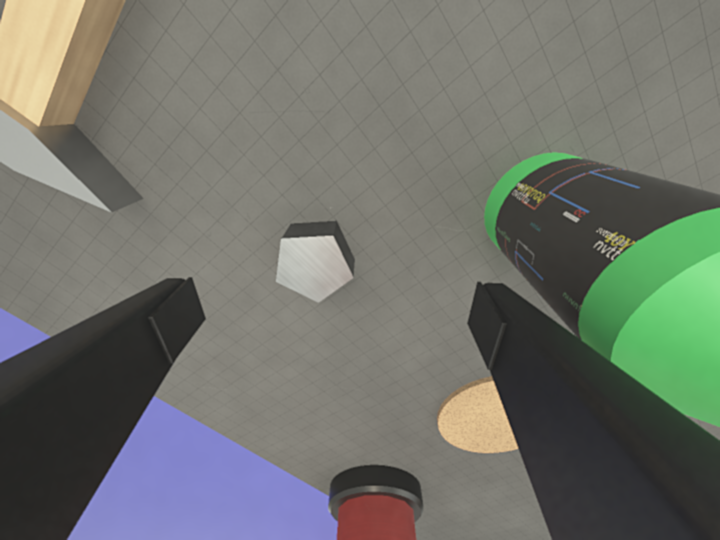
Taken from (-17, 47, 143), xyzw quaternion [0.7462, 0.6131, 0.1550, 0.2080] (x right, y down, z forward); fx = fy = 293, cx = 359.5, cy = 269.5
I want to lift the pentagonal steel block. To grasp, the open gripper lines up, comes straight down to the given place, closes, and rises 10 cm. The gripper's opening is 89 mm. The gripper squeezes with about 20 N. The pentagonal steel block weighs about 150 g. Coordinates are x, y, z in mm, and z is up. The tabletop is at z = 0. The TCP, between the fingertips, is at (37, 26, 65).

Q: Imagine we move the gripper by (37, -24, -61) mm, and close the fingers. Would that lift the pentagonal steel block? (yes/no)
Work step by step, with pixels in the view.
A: Open fingertips: (244, 294) and (397, 296)
Their height above the table: 4 mm
Way in: clear.
The fingers overlap it by 16 mm from their tips.
They only catch its edge, so the first finger pushes it aside.
Answer: no

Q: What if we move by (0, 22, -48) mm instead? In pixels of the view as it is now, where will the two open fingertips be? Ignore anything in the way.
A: (294, 231) and (488, 233)

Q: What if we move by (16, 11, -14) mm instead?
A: (261, 305) and (489, 309)
